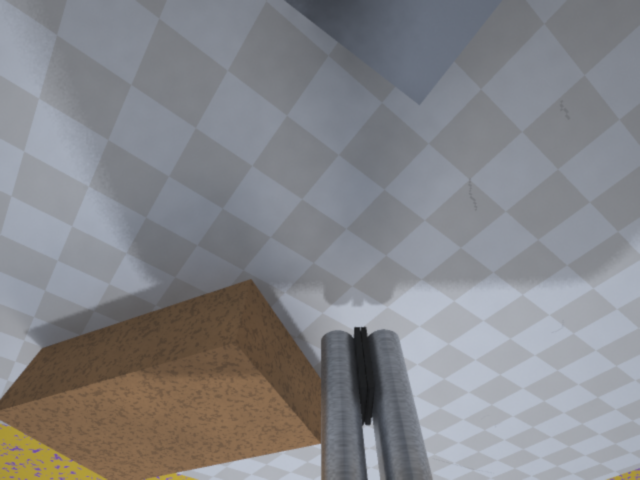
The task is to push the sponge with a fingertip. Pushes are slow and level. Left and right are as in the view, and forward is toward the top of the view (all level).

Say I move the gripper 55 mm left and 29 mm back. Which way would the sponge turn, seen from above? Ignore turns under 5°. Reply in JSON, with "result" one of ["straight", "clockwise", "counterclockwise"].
{"result": "straight"}

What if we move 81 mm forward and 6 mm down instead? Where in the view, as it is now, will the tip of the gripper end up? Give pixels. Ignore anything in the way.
[382, 61]

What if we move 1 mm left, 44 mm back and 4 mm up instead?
[351, 427]

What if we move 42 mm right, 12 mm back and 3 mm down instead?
[475, 360]
